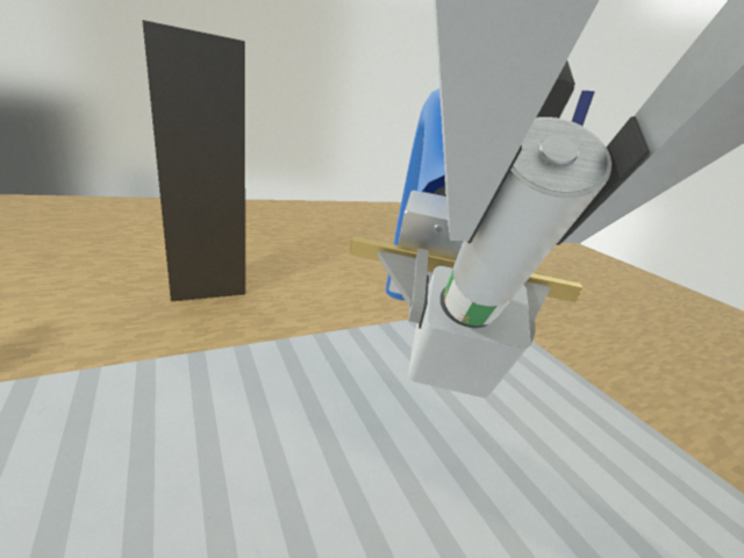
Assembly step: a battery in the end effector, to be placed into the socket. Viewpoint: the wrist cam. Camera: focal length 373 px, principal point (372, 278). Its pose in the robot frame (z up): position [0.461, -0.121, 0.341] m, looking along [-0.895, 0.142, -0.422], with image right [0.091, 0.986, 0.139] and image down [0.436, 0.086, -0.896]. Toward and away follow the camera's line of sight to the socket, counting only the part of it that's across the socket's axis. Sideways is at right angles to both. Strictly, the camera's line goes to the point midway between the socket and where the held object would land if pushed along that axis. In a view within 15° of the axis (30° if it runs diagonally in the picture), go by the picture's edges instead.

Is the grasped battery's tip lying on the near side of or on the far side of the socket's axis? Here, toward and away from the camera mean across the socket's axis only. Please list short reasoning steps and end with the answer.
Tip at (473, 298), socket at (468, 303)
Gap along the axis ≈ 5.6 mm
Pushed straight in, it lands at (468, 307)
Its miss has a component of 3.6 px to the near side
Scale that way ≈ 2.03 px/mm
Offset = 3.6 / 2.03 = 1.8 mm
Answer: near side
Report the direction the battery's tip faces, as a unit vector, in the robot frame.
[-0.60, 0.18, -0.78]
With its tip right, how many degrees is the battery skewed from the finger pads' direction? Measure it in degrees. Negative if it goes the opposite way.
3
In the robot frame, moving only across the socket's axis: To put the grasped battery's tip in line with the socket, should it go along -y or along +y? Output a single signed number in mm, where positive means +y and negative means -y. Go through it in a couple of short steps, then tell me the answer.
Move right ≈ -0.7 mm, along [0.49, 0.86, -0.14]
Move to the far side ≈ 1.7 mm, along [-0.77, 0.50, 0.40]
y: -0.7 × 0.86 + 1.7 × 0.5 = 0.2 mm
Answer: 0.2
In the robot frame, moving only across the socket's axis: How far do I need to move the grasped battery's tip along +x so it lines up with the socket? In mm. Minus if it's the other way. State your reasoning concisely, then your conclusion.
Move right ≈ -0.7 mm, along [0.49, 0.86, -0.14]
Move to the far side ≈ 1.7 mm, along [-0.77, 0.50, 0.40]
x: -0.7 × 0.49 + 1.7 × -0.77 = -1.7 mm
Answer: -1.7
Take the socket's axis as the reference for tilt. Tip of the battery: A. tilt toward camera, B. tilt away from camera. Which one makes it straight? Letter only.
A
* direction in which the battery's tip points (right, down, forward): [0.01, 0.45, 0.89]
